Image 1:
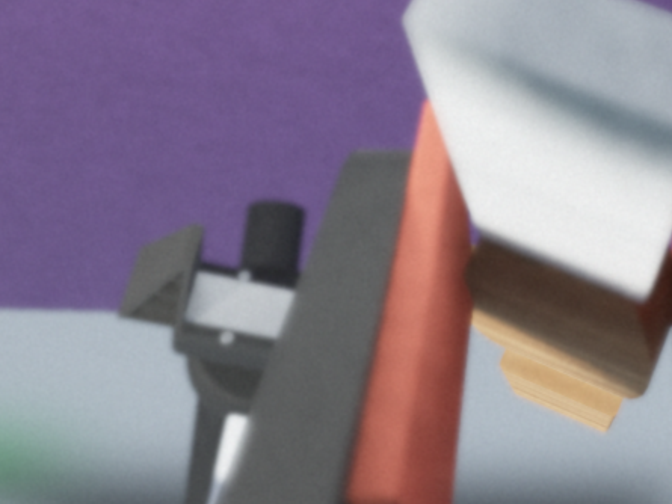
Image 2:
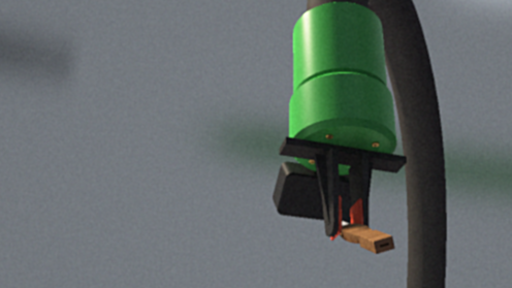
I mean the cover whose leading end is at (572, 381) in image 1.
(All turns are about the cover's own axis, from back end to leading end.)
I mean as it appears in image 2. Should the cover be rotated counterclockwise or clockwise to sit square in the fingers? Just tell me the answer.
Clockwise
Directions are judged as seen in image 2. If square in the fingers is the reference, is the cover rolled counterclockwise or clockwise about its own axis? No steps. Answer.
Counterclockwise
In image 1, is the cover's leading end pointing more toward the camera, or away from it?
Away
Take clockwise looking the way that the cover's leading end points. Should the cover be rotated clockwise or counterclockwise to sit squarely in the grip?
Counterclockwise
